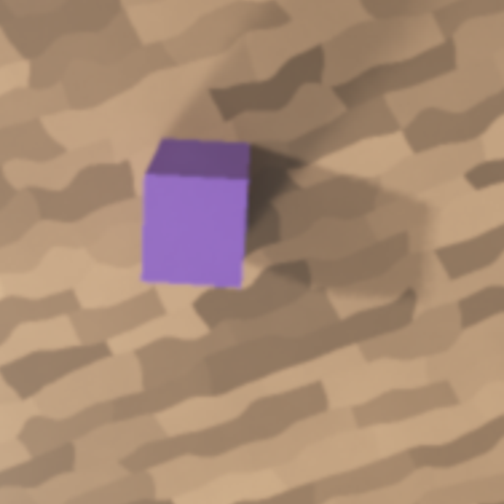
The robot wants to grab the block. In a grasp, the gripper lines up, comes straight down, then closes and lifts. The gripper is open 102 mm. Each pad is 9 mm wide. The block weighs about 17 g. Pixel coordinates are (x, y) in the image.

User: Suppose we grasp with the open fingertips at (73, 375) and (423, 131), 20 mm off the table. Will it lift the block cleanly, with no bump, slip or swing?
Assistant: No
